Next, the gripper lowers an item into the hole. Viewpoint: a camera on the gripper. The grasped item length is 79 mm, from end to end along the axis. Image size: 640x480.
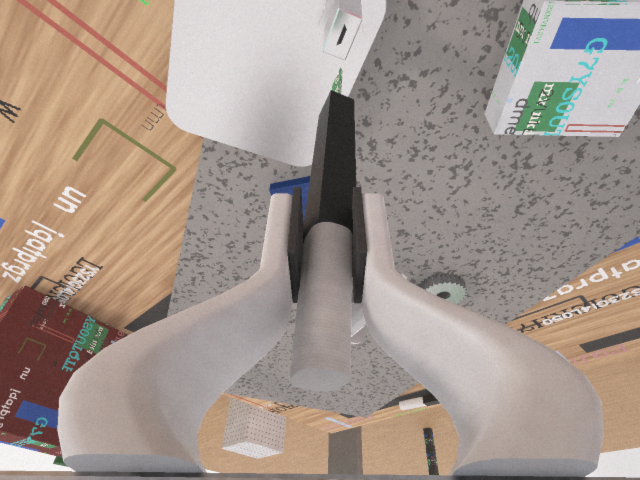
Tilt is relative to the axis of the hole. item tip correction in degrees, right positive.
-1.7
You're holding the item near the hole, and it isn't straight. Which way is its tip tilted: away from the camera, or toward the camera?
toward
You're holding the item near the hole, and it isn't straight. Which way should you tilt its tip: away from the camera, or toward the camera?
away
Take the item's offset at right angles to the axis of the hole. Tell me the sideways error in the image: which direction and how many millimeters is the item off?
Left, 1.1 mm
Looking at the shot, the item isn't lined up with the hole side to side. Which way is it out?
Left
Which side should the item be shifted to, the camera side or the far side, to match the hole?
The camera side, 3.2 mm.
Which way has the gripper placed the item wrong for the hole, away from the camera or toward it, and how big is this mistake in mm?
Away from the camera, 3.2 mm.
